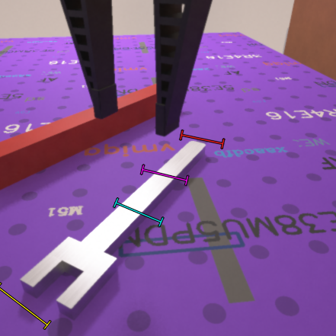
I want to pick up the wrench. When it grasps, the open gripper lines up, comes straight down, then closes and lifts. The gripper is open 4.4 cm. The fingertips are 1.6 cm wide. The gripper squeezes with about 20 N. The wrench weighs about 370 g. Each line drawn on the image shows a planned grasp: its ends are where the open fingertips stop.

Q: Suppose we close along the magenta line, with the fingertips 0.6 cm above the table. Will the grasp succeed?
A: Yes.
